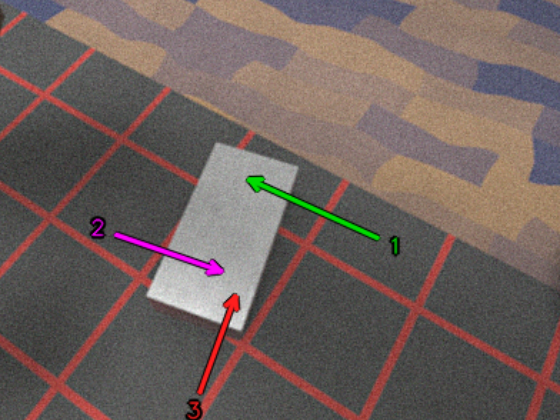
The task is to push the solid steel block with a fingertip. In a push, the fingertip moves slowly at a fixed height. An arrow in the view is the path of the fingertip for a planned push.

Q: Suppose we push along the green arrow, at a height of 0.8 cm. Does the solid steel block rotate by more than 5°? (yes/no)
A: yes
